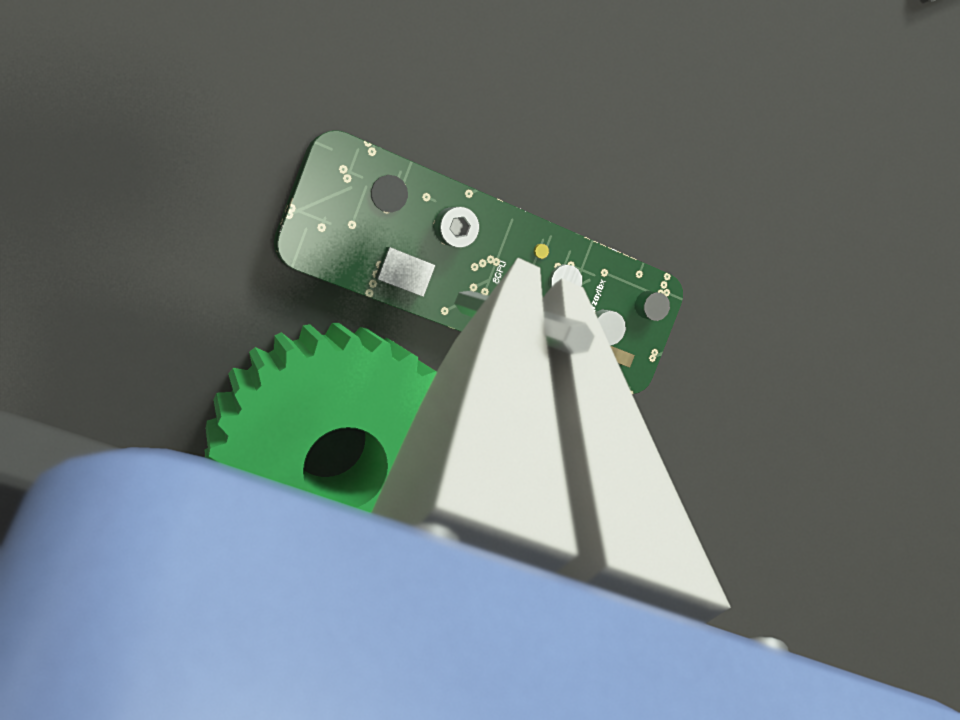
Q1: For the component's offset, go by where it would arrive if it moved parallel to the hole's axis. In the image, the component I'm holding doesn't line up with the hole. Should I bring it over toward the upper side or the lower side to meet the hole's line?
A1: upper
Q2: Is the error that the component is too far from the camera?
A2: No
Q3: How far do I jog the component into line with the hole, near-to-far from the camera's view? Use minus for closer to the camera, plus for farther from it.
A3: +9.2 mm
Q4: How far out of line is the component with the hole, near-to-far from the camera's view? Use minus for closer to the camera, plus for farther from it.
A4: -9.2 mm
